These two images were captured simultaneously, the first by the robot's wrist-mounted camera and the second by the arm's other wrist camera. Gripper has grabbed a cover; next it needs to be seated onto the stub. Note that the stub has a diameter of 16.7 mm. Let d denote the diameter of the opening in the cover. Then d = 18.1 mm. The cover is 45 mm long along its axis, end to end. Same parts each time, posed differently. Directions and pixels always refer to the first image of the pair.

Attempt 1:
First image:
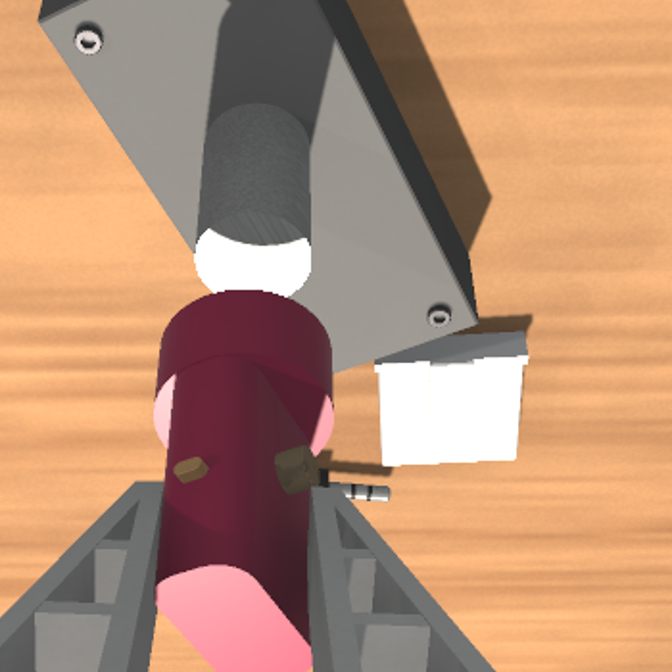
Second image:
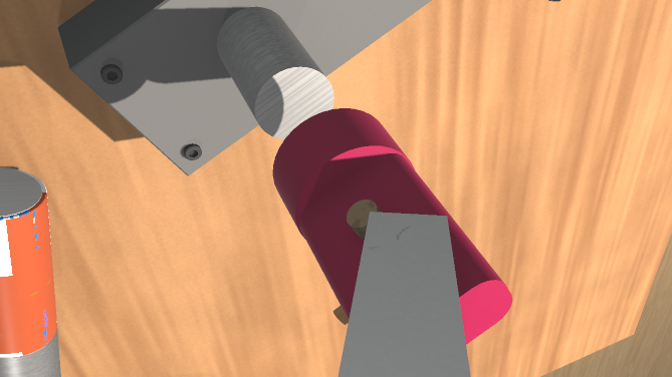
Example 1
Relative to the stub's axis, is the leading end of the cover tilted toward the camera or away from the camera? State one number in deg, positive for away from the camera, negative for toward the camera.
0
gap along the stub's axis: 20 mm

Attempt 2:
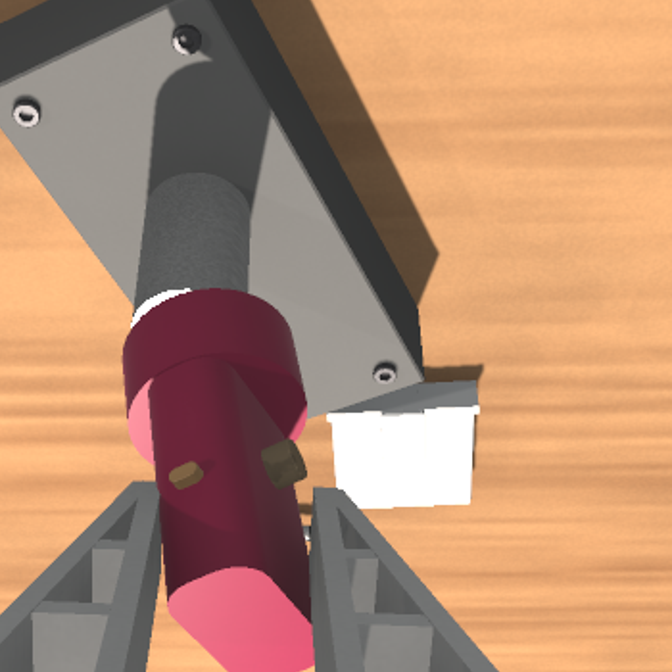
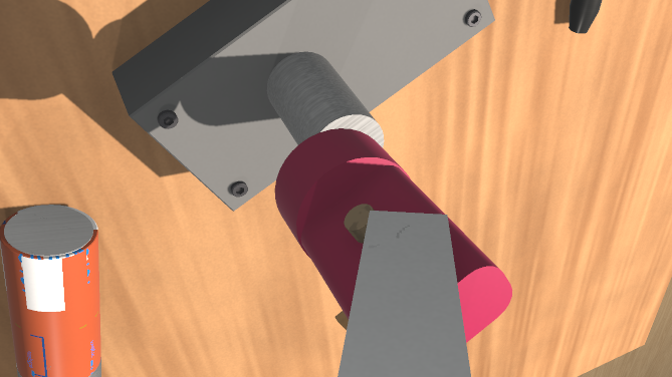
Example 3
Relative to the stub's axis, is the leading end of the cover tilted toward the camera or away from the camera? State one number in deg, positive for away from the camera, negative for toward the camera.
1
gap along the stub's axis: 13 mm

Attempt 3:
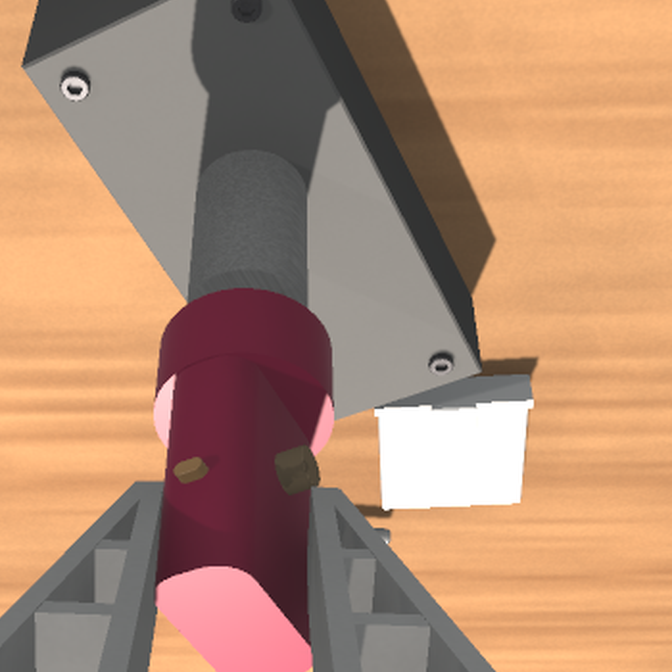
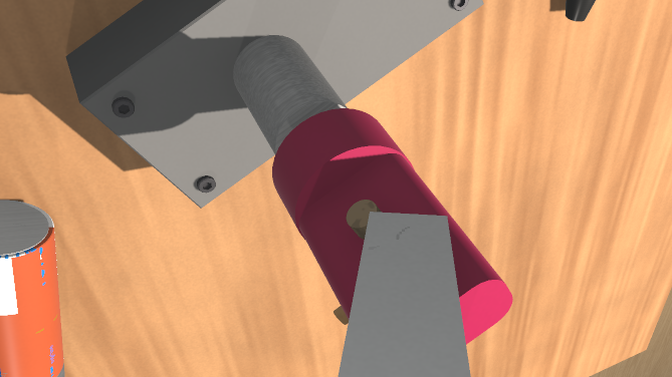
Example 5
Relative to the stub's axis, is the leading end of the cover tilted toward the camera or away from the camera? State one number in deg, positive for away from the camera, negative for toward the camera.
0
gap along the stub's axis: 7 mm

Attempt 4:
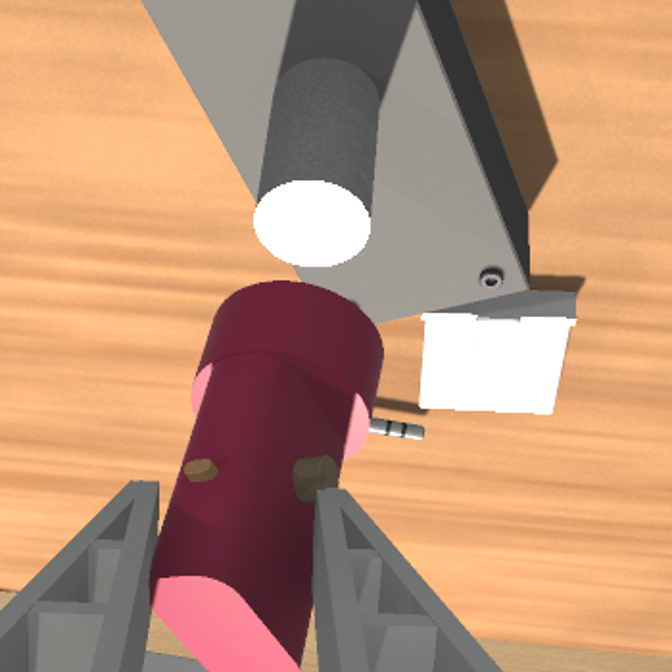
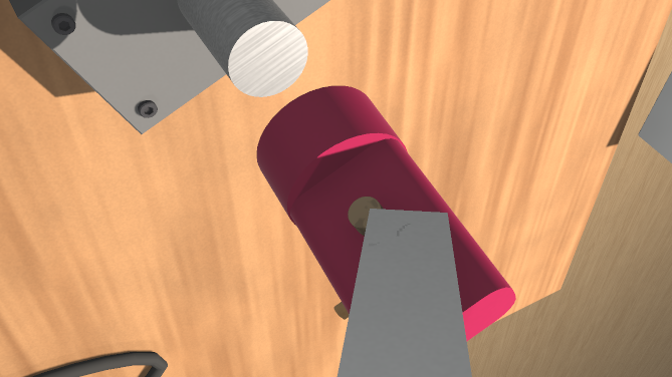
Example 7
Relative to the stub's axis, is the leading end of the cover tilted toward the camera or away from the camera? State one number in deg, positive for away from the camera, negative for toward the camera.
0
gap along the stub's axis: 25 mm

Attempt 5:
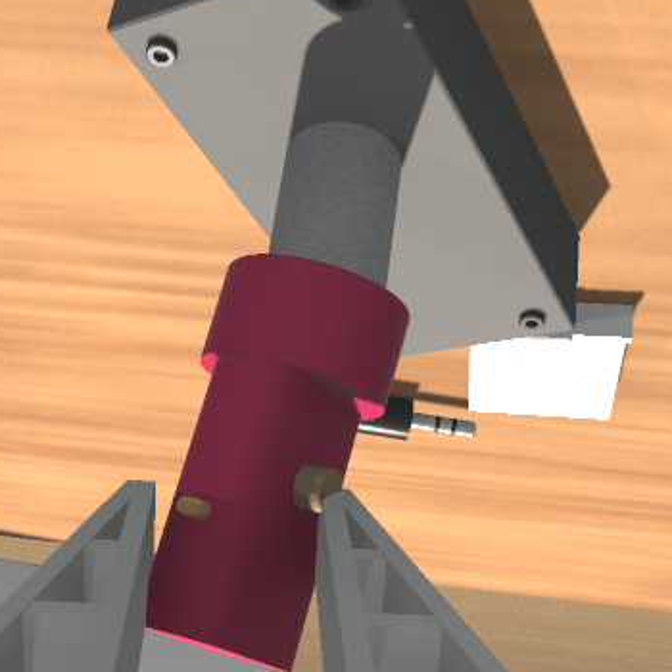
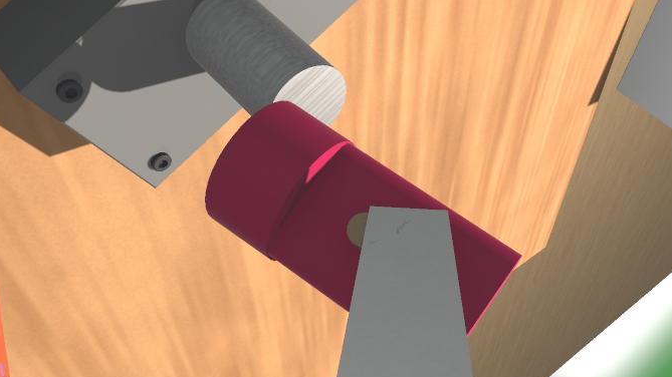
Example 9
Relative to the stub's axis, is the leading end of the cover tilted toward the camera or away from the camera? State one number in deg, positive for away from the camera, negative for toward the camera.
-17
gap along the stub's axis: 6 mm

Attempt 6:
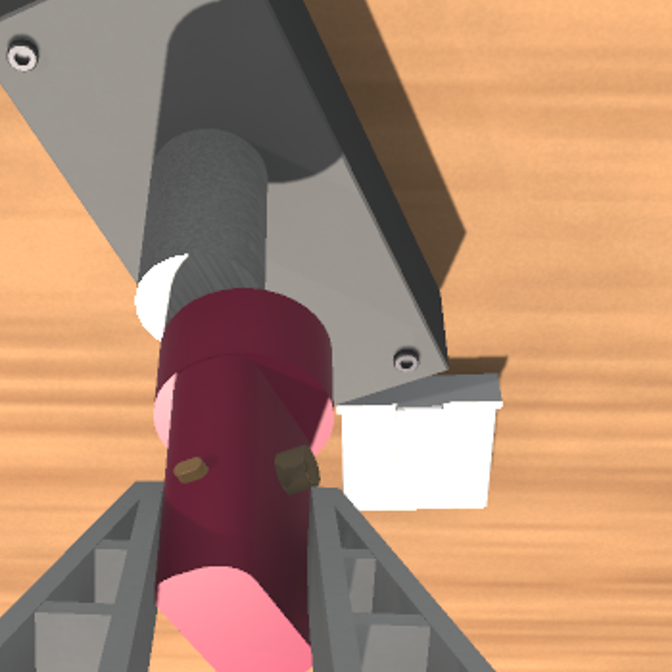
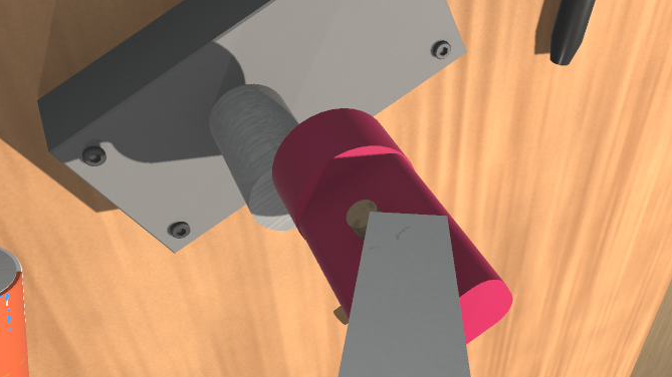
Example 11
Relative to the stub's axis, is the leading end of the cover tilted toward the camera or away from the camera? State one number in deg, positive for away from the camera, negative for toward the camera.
0
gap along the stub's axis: 0 mm
